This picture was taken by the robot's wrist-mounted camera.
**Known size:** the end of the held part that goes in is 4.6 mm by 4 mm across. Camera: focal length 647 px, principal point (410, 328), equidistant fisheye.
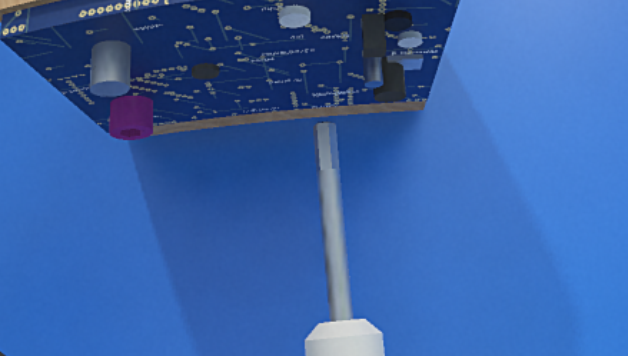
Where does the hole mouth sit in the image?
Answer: (131, 132)

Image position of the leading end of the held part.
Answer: (324, 124)

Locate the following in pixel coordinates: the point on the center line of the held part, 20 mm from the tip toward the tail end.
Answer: (332, 221)

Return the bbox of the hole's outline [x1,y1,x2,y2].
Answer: [119, 128, 143, 136]

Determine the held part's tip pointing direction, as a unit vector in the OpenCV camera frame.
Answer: [-0.10, -0.99, 0.01]

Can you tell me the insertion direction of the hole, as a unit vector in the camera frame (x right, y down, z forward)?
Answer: [-0.09, -1.00, 0.01]

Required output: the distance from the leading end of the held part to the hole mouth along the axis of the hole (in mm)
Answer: 3.2

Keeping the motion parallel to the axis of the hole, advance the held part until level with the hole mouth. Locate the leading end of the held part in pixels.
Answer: (323, 109)

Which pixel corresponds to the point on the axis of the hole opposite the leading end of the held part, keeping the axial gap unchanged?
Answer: (131, 147)

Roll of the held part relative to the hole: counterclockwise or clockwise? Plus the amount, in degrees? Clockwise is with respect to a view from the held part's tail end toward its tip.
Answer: Unclear from this view: somewhere between 15° clockwise and 15° counterclockwise. A closer look or another angle would help.

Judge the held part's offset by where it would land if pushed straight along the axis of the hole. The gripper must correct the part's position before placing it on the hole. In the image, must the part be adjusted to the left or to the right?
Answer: To the left

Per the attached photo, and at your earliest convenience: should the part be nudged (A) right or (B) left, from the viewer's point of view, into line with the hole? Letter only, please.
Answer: B

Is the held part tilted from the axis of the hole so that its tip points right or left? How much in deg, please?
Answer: 1° left
